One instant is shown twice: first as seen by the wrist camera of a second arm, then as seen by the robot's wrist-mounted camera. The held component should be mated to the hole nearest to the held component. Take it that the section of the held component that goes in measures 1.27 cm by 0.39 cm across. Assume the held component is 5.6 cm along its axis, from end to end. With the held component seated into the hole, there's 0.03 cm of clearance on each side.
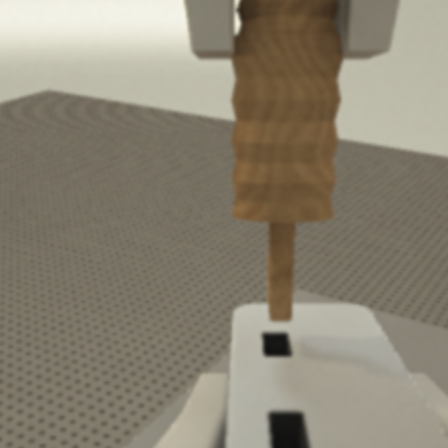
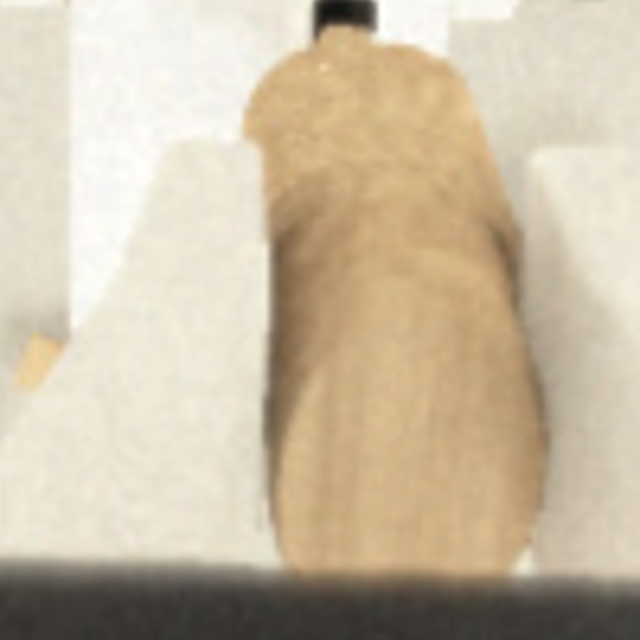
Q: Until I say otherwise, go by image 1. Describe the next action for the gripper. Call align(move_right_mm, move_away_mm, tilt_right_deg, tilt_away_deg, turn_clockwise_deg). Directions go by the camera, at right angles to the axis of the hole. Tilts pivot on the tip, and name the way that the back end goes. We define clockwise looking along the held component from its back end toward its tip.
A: align(-0.3, 0.0, 0, 0, 0)
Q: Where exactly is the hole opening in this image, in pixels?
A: [276, 343]
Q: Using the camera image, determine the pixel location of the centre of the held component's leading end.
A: [279, 311]
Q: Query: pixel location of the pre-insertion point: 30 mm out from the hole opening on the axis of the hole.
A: [280, 163]
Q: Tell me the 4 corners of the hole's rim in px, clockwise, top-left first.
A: [262, 332], [286, 332], [291, 356], [264, 356]
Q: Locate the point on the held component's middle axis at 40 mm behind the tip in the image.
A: [285, 45]
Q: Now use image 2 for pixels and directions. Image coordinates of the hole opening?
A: [340, 78]
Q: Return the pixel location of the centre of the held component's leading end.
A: [340, 105]
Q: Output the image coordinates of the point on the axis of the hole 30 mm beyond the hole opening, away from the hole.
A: [368, 232]
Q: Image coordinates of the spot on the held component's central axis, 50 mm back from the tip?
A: [399, 427]
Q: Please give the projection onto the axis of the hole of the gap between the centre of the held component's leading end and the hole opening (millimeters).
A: 6 mm
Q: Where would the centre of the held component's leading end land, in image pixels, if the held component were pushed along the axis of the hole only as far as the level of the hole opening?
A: [335, 78]
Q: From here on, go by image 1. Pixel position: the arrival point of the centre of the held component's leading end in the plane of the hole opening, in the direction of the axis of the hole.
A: [278, 343]
